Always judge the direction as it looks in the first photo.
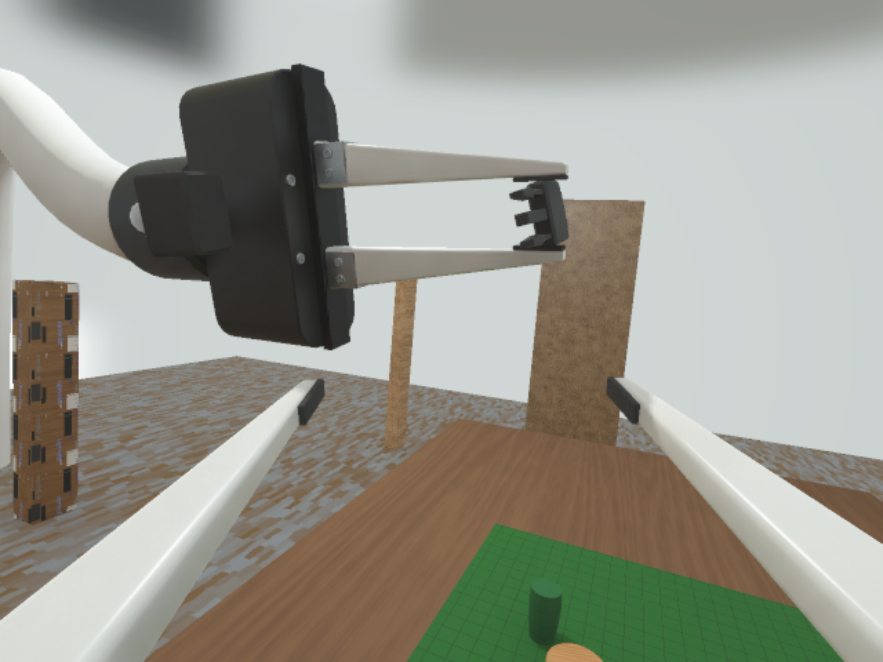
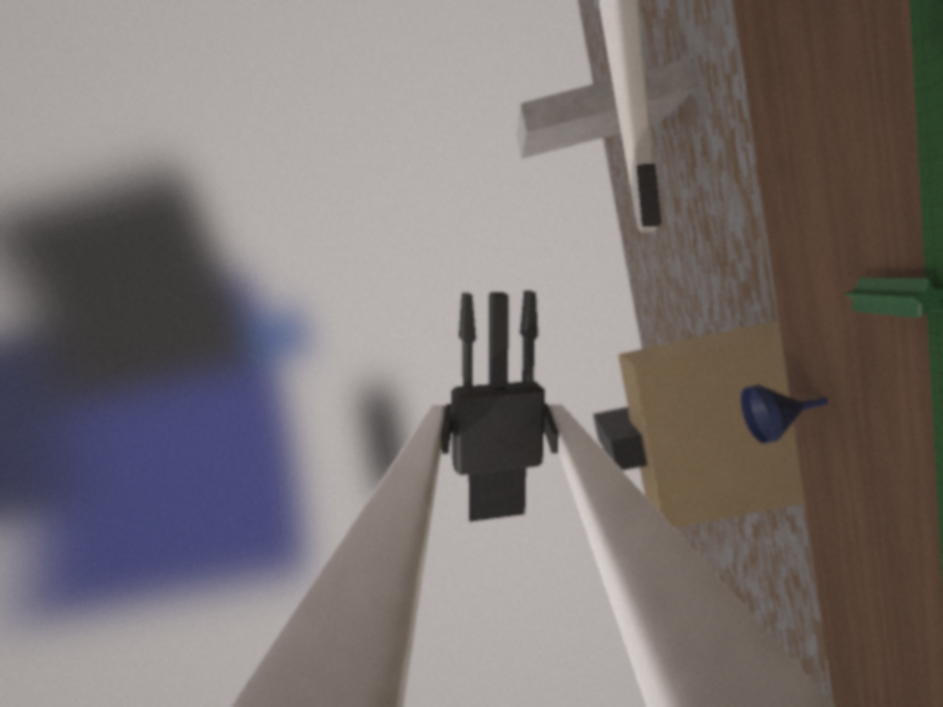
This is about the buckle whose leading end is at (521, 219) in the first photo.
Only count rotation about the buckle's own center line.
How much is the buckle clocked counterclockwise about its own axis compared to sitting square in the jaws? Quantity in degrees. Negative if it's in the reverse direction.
13
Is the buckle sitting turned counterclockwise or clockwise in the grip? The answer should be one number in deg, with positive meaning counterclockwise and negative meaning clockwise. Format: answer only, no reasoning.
13
